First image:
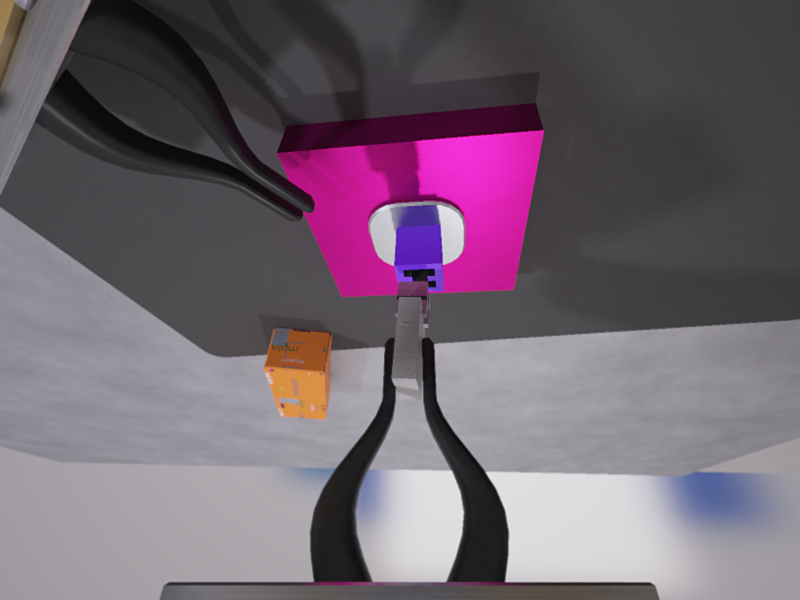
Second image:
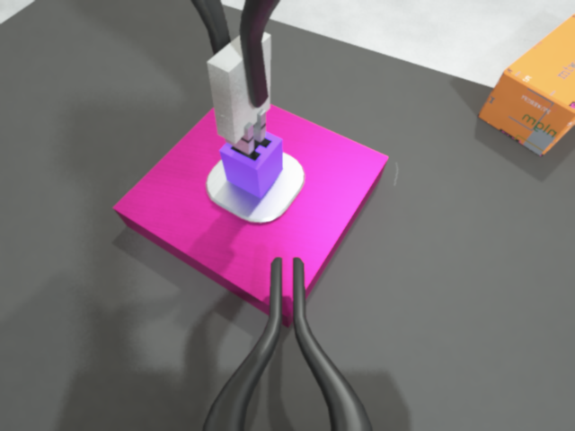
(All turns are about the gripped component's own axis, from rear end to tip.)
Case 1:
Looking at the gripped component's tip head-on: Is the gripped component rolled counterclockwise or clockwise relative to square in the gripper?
Clockwise

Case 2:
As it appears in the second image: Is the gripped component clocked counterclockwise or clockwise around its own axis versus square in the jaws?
Counterclockwise

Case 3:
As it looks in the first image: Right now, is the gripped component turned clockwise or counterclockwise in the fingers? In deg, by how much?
Counterclockwise, 6 degrees
